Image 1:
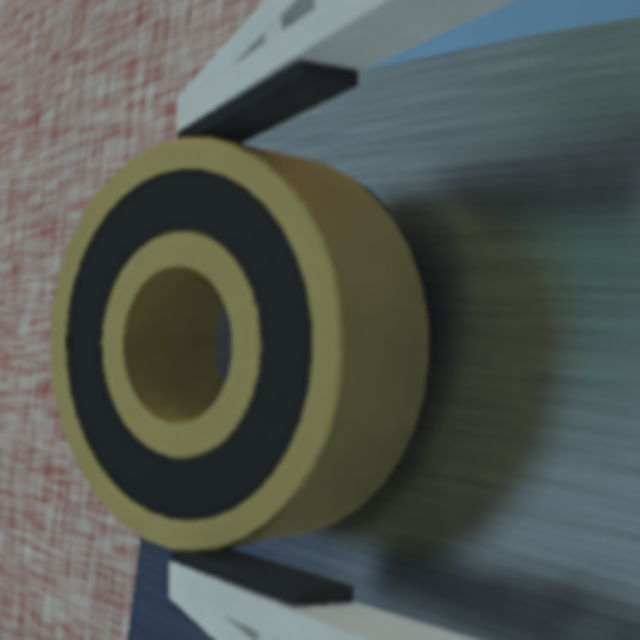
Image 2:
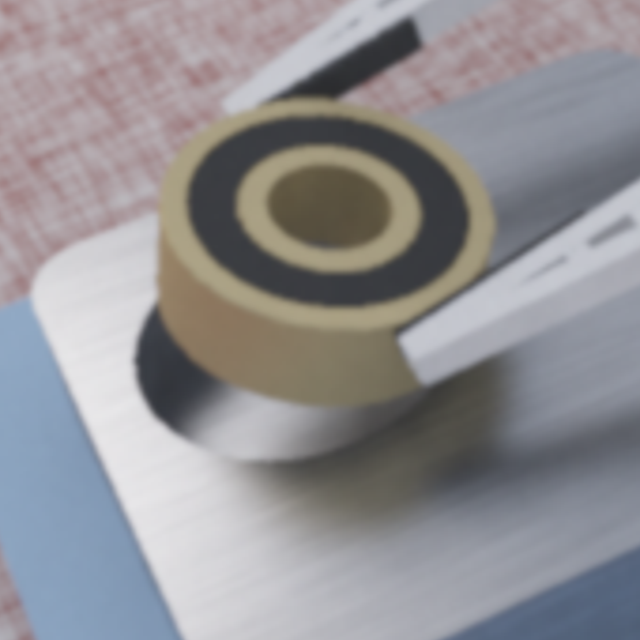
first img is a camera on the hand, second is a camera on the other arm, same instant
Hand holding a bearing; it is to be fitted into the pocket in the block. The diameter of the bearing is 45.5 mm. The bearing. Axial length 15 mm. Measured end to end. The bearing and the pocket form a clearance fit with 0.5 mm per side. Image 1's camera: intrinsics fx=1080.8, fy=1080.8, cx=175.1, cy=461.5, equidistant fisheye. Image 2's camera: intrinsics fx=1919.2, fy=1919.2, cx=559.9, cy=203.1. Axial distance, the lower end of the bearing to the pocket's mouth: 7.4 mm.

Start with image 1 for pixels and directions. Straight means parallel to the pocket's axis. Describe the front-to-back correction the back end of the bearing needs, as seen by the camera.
Leaning away from the camera
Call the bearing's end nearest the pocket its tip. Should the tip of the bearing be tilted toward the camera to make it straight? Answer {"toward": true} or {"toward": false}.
{"toward": true}
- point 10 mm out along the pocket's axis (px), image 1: (225, 339)
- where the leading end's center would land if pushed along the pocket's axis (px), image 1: (315, 353)
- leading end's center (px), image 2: (319, 285)
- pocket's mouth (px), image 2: (294, 334)
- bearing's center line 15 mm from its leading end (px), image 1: (176, 344)
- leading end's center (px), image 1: (267, 345)
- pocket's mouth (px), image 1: (290, 350)
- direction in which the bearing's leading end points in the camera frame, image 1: [0.72, -0.07, 0.69]
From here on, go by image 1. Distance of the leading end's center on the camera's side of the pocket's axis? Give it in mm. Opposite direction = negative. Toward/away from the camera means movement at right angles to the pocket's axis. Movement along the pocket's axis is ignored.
5.1
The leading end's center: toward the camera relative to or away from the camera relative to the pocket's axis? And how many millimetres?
toward, 5.1 mm
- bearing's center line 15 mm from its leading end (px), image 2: (329, 208)
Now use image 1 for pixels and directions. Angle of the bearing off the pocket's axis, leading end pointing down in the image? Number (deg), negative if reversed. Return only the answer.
-5.9
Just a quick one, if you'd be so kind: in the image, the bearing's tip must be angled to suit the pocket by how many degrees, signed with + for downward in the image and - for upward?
+5.9°
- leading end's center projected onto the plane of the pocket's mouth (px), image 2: (327, 321)
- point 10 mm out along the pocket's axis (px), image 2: (282, 285)
